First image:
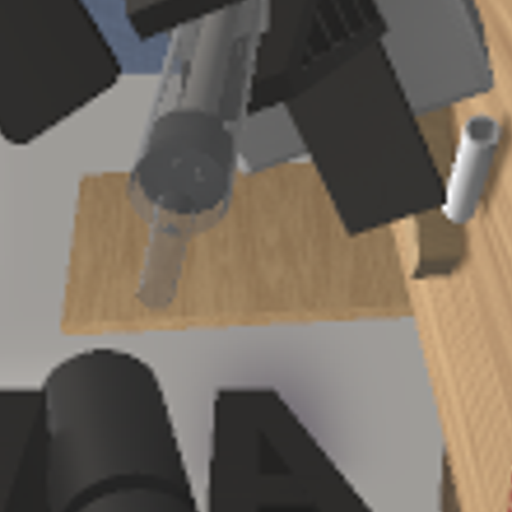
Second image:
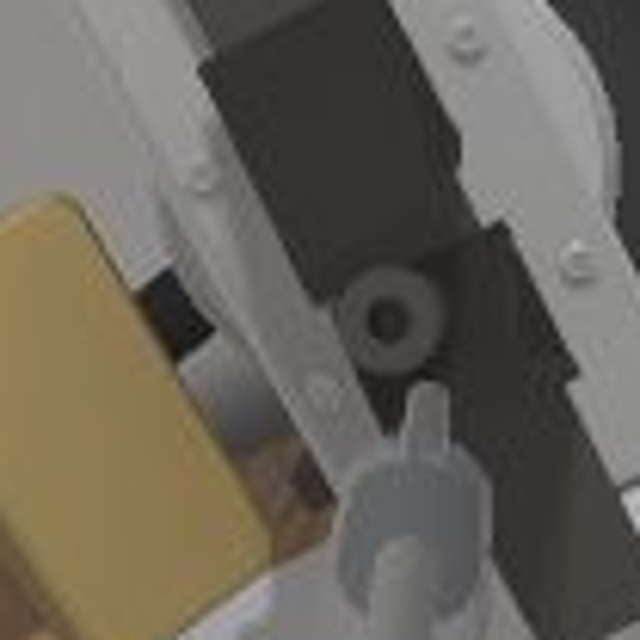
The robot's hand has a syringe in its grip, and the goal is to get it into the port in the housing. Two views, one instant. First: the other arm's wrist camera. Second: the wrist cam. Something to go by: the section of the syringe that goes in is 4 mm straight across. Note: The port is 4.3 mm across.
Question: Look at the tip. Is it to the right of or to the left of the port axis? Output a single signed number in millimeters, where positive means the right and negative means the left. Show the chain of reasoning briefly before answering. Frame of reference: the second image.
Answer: Tip at (429, 399), port at (388, 320)
Gap along the axis ≈ 19.8 mm
Pushed straight in, it lands at (441, 382)
Its miss has a component of 52.6 px to the right
Scale that way ≈ 10.88 px/mm
Offset = 52.6 / 10.88 = 4.8 mm
=> 4.8

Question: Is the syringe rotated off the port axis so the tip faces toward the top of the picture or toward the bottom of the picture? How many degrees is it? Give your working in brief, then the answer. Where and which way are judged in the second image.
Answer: Tip at (429, 399)
30 mm back along its center line: (405, 584)
If it were straight, that would be at (402, 437)
The difference has a component of 151.5 px toward the bottom of the picture
At about 15.62 px/mm, that's 151.5 / 15.62 = 9.7 mm
Its rear end leans asin(9.7 / 30) = 19° that way, so its tip points toward the top of the picture
=> Up, 19°

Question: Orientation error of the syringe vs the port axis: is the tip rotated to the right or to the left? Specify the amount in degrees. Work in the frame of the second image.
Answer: 0°

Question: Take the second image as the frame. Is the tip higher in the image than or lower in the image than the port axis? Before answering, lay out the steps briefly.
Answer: Tip at (429, 399), port at (388, 320)
Gap along the axis ≈ 19.8 mm
Pushed straight in, it lands at (441, 382)
Its miss has a component of 62.0 px toward the bottom of the picture
Scale that way ≈ 10.86 px/mm
Offset = 62.0 / 10.86 = 5.7 mm
=> Lower
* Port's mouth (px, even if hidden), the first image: (99, 404)
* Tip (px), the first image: (155, 296)
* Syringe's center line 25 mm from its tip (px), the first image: (187, 158)
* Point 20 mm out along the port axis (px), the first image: (74, 287)
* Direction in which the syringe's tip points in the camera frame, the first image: [-0.08, 0.62, -0.78]
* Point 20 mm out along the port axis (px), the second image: (368, 328)
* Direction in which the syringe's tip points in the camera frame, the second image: [0.00, -0.49, 0.87]
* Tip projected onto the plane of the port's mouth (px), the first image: (194, 412)
